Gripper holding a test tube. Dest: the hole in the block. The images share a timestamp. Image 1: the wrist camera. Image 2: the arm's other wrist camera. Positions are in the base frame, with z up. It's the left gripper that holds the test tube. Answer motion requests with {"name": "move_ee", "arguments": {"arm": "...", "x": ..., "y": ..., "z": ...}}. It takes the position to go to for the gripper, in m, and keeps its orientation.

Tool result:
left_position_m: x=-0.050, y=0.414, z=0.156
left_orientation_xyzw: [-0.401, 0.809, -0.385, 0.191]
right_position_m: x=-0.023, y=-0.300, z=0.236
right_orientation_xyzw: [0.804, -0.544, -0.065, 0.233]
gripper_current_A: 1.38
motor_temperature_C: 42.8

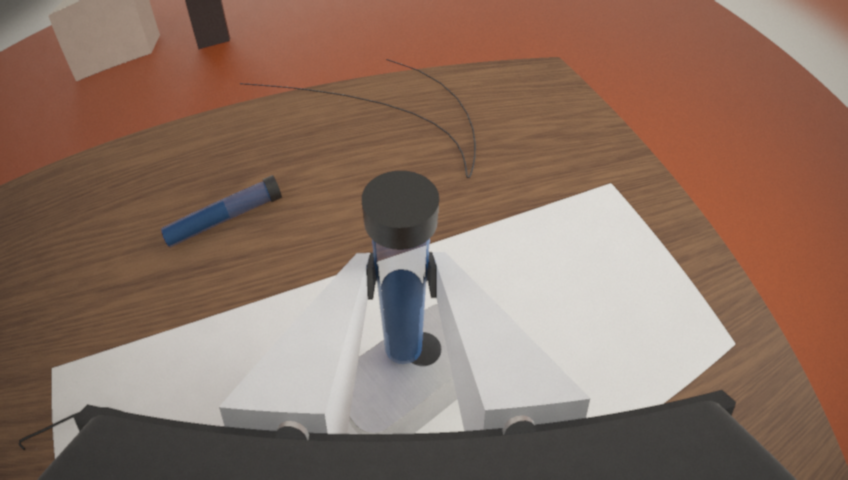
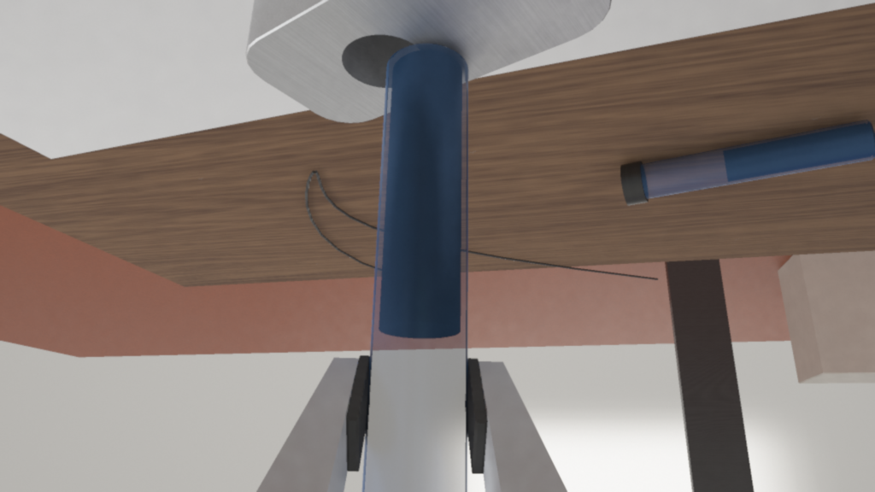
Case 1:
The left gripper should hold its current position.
{"name": "move_ee", "arguments": {"arm": "left", "x": -0.050, "y": 0.414, "z": 0.156}}
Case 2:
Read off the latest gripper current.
1.38 A
